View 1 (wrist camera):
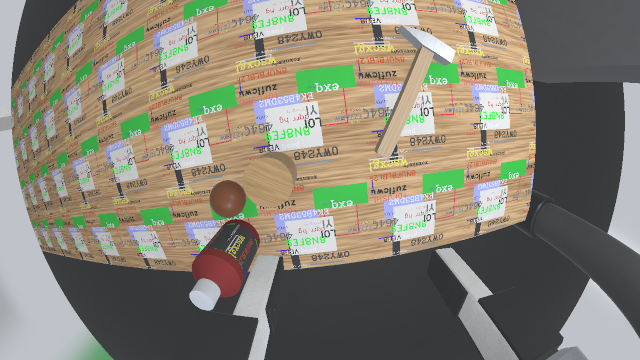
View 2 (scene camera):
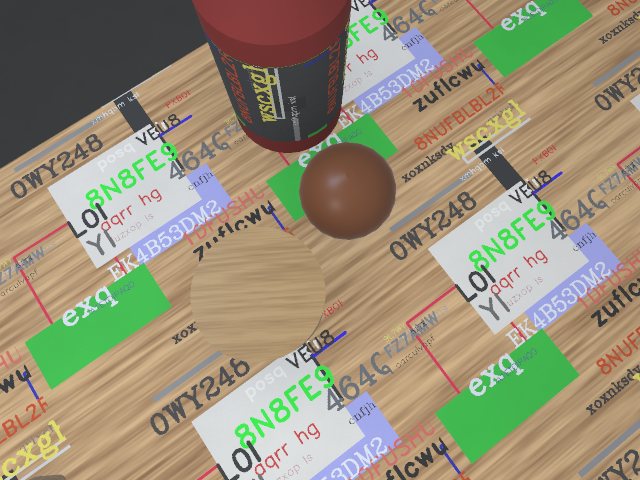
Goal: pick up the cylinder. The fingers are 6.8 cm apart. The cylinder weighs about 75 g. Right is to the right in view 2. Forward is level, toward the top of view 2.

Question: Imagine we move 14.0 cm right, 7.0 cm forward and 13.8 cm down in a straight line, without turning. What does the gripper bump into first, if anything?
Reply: Nothing
